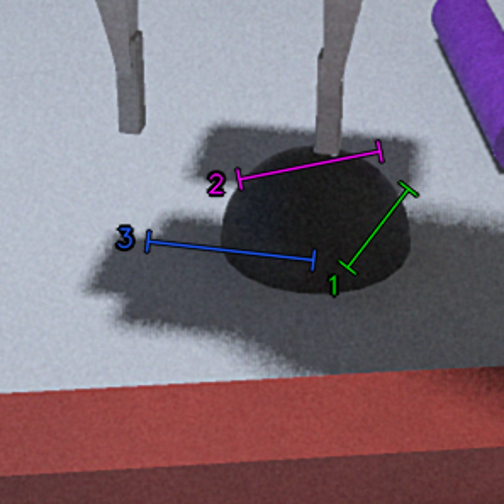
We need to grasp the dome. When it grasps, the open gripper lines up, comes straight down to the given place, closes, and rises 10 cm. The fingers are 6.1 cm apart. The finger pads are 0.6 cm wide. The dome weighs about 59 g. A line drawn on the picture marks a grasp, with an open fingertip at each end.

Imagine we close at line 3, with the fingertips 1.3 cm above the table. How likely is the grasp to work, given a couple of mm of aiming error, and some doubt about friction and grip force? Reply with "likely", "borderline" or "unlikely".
unlikely
